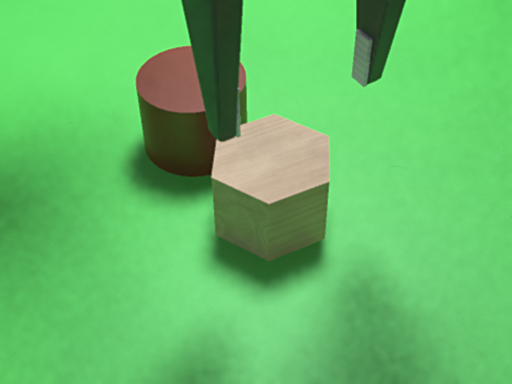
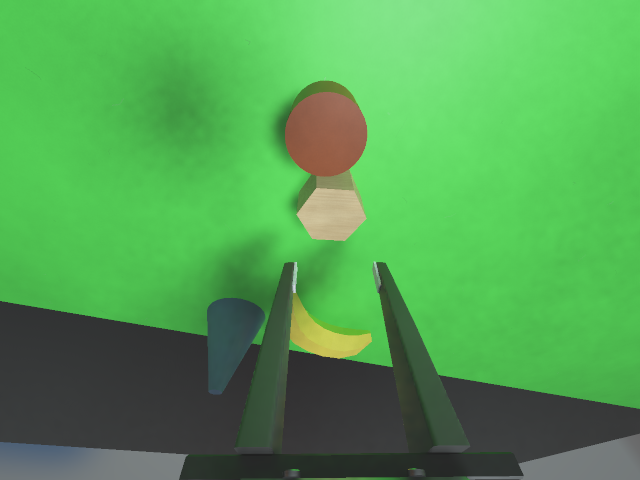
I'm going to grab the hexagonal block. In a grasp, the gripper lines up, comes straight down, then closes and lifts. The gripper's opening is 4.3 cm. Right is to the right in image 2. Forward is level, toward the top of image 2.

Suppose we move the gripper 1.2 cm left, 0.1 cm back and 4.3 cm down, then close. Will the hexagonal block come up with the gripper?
No.

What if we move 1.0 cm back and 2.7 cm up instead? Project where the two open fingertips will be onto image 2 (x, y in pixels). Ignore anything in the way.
(295, 315) and (378, 315)

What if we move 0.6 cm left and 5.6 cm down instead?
(293, 210) and (351, 210)

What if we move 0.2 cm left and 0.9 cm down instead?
(293, 255) and (366, 255)

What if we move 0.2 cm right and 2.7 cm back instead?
(303, 295) and (370, 295)
